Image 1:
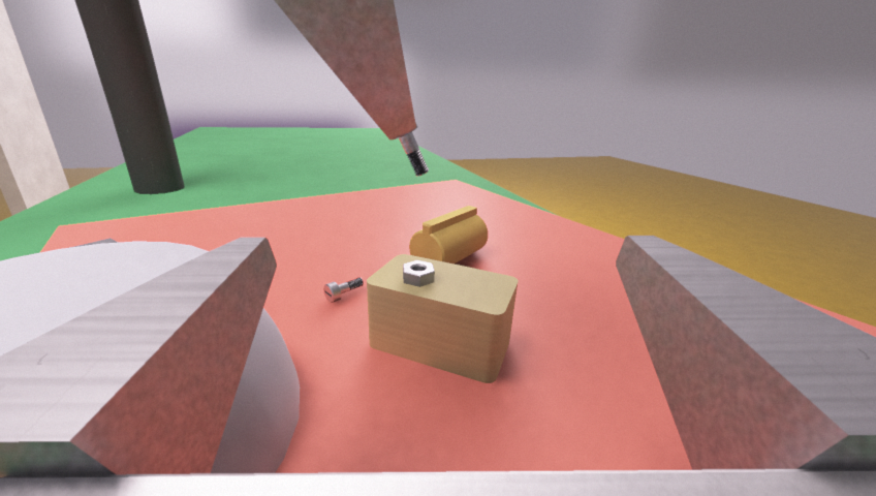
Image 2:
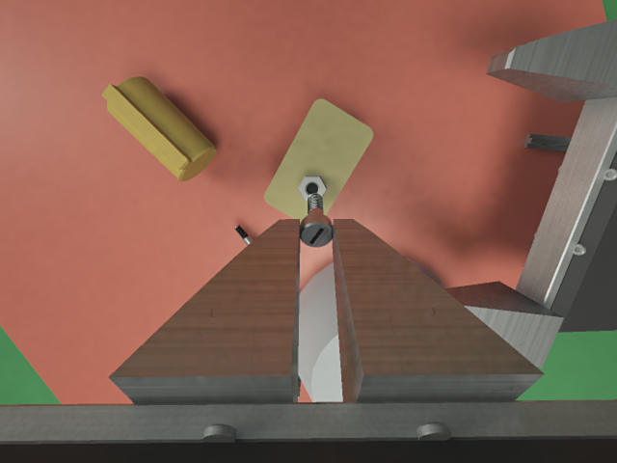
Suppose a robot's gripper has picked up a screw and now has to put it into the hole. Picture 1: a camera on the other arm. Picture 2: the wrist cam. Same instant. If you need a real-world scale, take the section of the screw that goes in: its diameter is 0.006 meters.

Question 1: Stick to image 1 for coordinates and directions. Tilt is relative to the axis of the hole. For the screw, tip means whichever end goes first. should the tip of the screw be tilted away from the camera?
no

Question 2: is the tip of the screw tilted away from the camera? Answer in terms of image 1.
yes

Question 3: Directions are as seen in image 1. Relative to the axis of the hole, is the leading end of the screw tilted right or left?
Right

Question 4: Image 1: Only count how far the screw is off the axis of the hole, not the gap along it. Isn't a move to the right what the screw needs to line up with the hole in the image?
No

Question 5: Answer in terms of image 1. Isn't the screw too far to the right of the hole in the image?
Yes

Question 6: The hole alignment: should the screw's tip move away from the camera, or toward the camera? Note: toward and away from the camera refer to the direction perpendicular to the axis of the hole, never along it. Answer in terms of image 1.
Away

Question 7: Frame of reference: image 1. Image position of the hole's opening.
(418, 267)

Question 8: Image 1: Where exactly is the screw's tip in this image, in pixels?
(422, 173)

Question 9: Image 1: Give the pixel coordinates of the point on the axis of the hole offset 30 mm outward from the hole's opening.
(419, 204)

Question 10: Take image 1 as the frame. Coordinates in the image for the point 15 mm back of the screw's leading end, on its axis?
(406, 138)

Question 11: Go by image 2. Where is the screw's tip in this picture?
(315, 199)

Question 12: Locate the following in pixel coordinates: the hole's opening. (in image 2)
(312, 189)

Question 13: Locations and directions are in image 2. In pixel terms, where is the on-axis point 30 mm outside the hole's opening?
(309, 195)

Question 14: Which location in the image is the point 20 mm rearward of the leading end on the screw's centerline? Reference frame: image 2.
(316, 231)

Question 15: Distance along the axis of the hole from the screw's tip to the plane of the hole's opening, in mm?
44.2 mm

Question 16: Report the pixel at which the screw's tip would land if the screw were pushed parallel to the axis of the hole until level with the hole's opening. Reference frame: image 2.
(317, 188)

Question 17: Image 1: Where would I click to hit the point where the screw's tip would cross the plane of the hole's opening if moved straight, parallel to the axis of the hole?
(420, 270)

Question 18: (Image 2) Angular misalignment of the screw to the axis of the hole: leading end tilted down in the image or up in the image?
Up

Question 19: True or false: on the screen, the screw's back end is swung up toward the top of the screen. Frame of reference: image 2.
False

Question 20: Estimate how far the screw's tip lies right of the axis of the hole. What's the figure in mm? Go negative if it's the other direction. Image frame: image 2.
+2.9

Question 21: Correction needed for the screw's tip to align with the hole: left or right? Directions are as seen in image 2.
Left
